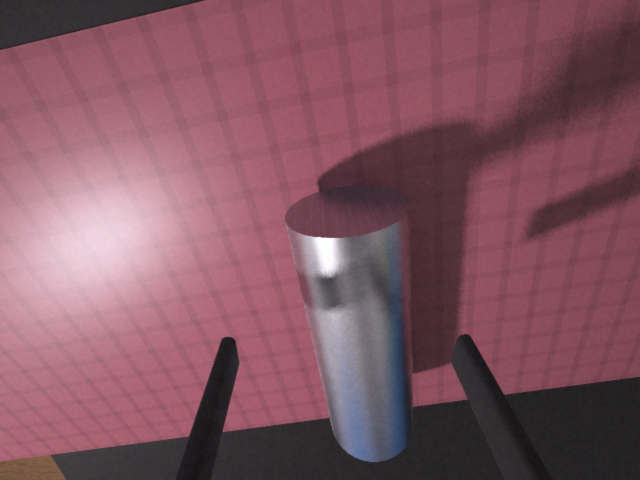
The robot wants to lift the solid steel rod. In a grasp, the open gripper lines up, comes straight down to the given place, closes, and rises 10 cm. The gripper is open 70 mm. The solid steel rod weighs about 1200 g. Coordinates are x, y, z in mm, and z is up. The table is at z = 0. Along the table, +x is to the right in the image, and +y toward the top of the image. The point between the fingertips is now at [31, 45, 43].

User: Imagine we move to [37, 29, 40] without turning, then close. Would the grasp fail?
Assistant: Yes.

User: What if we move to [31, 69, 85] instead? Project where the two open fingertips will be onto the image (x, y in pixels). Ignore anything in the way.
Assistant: [171, 442] and [569, 436]

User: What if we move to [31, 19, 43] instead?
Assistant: [246, 400] and [439, 397]
